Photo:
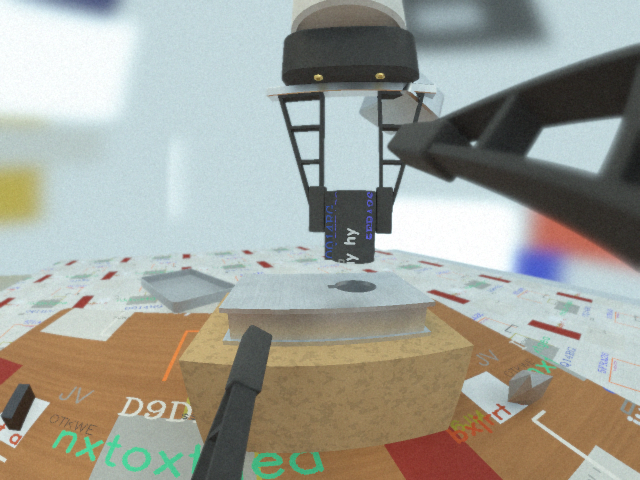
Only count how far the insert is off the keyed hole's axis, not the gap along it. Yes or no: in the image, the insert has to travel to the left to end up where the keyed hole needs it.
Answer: No

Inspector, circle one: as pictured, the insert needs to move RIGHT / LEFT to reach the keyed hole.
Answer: Right

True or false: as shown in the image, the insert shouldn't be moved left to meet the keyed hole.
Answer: True
